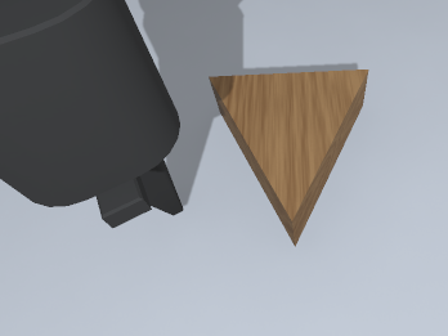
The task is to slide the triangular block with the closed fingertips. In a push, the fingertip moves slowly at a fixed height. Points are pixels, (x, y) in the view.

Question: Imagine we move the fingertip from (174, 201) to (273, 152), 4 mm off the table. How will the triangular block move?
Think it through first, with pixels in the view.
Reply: In the view, it goes mostly right.
The center of mass is at (291, 131). Projected to the push's height, it's at (292, 143).
The push's line passes through the center of mass.
Pushing right, through the center of mass, slides it with almost no turn.
Answer: It slides along with almost no turn.
